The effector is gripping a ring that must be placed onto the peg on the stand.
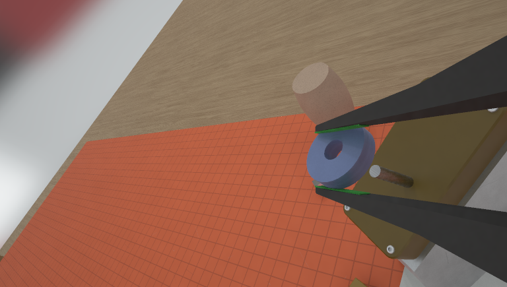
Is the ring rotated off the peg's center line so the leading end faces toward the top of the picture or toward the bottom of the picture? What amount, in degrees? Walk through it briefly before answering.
Leading end at (344,157)
10 mm back along its center line: (330,147)
If it were straight, that would be at (329,152)
The difference has a component of 5.3 px toward the top of the picture
At about 2.42 px/mm, that's 5.3 / 2.42 = 2.2 mm
Its rear end leans asin(2.2 / 10) = 13° that way, so its leading end points toward the bottom of the picture
Answer: 13 degrees down
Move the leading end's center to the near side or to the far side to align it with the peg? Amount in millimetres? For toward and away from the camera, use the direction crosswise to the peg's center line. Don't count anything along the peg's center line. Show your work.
Leading end at (344,157), peg at (374,171)
Gap along the axis ≈ 33.1 mm
Pushed straight on, it lands at (388,172)
Its miss has a component of 12.8 px to the near side
Scale that way ≈ 1.72 px/mm
Offset = 12.8 / 1.72 = 7.4 mm
Answer: 7.4 mm to the far side
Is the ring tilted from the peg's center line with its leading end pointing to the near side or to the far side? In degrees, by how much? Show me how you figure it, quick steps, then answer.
If it were straight, the ring would be seen about 42° from end-on
It's seen about 47° from end-on
Its rear end leans 47 - 42 = 5° to the far side, so its leading end points to the near side
Answer: 5 degrees to the near side
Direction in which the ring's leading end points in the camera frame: [0.73, 0.45, 0.52]
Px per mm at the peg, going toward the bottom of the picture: 1.9
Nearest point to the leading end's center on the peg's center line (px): (331,156)
